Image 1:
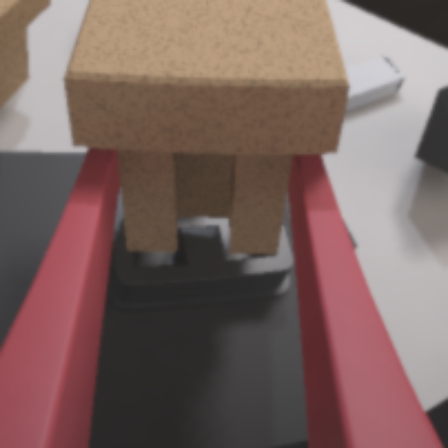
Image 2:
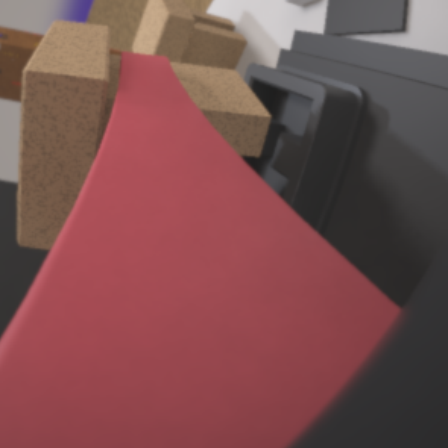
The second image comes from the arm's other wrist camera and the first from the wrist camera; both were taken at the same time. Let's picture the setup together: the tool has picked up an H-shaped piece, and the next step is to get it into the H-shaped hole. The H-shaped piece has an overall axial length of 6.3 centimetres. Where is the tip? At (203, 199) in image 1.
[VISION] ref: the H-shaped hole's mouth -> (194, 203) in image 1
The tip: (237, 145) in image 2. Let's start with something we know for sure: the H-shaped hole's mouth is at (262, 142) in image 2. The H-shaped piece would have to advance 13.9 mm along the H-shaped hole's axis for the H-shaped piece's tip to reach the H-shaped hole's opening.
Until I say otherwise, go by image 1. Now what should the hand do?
Swing the H-shaped piece's tail end 9° to the right and 7° nearer to the camera, pivoting on its tip. Twist it 12° anticlockwise, as seen from its tail end. Move the H-shaped piece 2 mm to the left and 7 mm further from the camera. Then slide it straight in.
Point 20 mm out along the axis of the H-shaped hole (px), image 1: (204, 166)
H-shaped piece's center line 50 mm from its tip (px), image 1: (207, 54)
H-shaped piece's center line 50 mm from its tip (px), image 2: (78, 128)
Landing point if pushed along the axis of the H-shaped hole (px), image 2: (272, 150)
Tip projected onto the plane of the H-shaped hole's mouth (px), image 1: (196, 223)
